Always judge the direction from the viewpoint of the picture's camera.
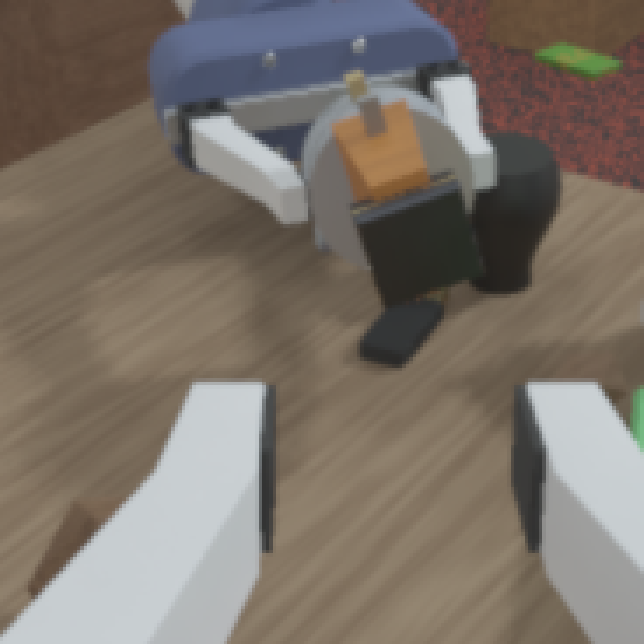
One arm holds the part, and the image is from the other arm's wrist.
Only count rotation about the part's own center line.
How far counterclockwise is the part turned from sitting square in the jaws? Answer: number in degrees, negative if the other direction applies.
13

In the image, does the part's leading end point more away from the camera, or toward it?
toward
